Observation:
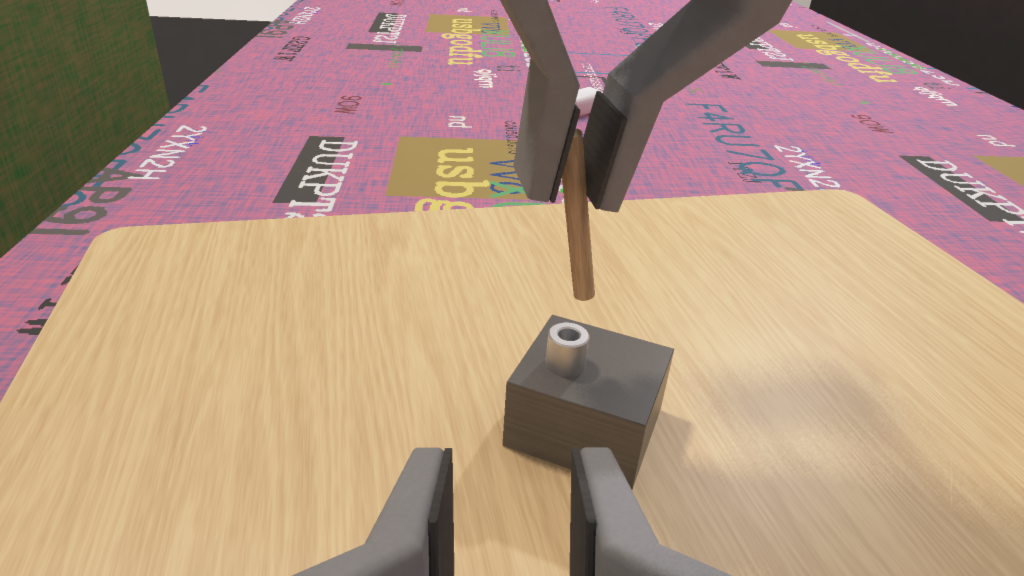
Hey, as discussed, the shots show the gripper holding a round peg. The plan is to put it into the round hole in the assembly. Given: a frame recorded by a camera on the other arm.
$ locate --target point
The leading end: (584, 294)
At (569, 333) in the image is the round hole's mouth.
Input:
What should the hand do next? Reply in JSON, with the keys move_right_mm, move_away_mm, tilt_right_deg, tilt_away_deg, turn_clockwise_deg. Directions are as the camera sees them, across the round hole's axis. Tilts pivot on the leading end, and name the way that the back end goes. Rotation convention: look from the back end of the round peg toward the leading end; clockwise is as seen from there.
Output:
{"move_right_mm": -2.6, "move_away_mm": 1.7, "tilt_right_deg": 10, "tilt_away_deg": 5, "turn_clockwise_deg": 0}
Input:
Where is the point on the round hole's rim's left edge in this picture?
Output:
(558, 332)
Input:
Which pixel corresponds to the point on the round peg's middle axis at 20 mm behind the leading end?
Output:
(578, 227)
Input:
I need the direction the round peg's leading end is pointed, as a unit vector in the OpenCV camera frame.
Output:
[0.13, 0.80, 0.58]
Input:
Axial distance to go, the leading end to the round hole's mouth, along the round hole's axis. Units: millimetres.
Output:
14.1 mm
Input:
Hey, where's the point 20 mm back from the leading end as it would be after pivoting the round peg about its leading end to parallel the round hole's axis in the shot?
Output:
(593, 224)
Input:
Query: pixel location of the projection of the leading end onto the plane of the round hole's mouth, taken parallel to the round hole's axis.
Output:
(578, 338)
